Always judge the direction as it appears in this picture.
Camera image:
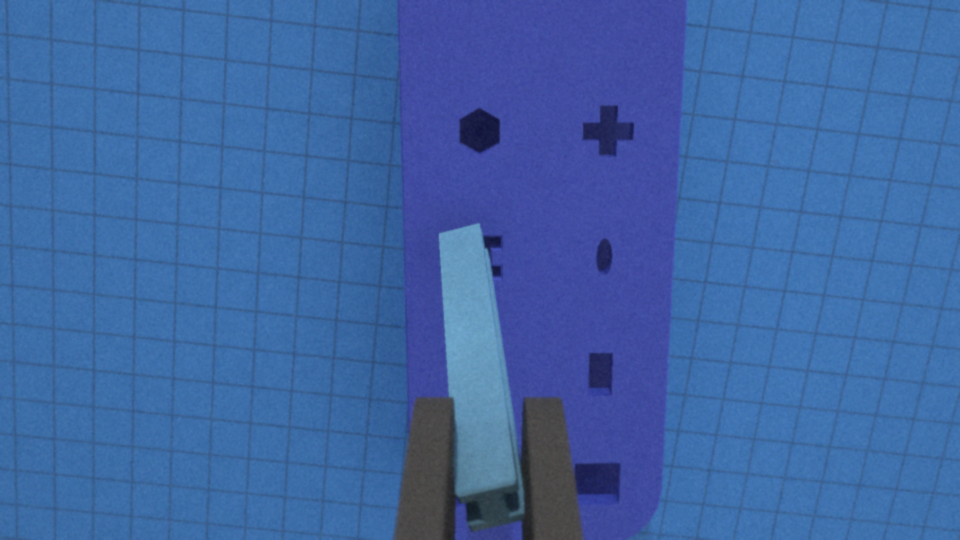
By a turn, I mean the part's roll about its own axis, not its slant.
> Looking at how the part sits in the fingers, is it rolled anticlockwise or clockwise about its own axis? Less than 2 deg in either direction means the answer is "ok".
Anticlockwise
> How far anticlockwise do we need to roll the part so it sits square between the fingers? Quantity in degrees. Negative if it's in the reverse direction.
-14
